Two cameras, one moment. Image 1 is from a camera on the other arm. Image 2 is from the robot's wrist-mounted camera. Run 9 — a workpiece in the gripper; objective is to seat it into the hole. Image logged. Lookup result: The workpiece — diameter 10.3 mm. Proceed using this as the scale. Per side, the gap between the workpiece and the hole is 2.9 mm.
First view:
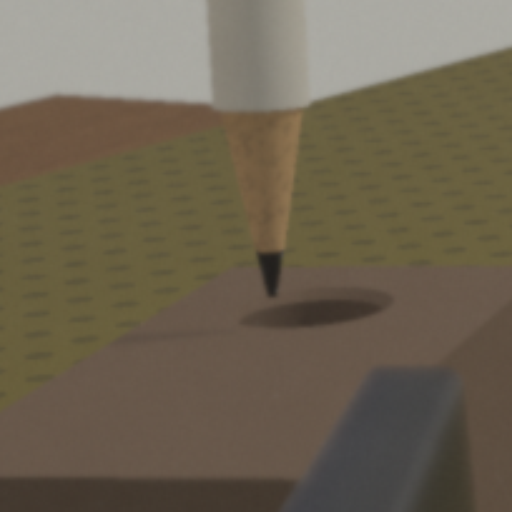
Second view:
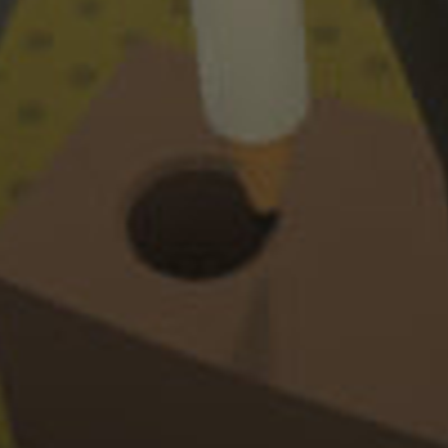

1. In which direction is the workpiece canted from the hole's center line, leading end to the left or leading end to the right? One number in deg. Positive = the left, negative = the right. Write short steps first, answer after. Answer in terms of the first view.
Leading end at (272, 297)
30 mm back along its center line: (256, 24)
If it were straight, that would be at (246, 26)
The difference has a component of 10.6 px to the right
At about 9.55 px/mm, that's 10.6 / 9.55 = 1.1 mm
Its top leans asin(1.1 / 30) = 2° that way, so its leading end points to the left
Answer: 2
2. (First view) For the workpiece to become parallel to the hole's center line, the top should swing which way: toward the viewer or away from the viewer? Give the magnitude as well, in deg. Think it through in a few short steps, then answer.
Leading end at (272, 297)
30 mm back along its center line: (256, 24)
If it were straight, that would be at (246, 26)
The difference has a component of 2.5 px away from the viewer
At about 1.29 px/mm, that's 2.5 / 1.29 = 1.9 mm
Its top leans asin(1.9 / 30) = 4° that way, so its leading end points toward the viewer
Answer: 4 deg toward
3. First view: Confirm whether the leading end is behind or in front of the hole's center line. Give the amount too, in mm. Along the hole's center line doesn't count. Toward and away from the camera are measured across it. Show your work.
The first view: leading end at (272, 297), hole at (310, 307)
The second view: leading end at (269, 230), hole at (197, 217)
Let g be the gap along the axis, d the offset away from the first view's camera, and s the offset to the right in the first view
s ≈ -4.0 mm
In the first view it looks 1.5 mm out along the axis: 0.97 g + 0.23 d = 1.5
In the second view it looks 7.6 mm across the axis (right is positive): -0.99 d + 0.11 s = 7.6
Solving: g = 3.5 mm, d = -8.1 mm
Answer: 8.1 mm in front
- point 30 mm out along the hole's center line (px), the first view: (286, 44)
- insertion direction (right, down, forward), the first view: [0.04, 0.97, 0.23]
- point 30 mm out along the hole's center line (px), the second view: (189, 43)
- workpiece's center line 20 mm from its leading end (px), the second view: (257, 111)
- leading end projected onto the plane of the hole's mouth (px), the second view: (268, 248)
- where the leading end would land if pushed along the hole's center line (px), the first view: (275, 327)
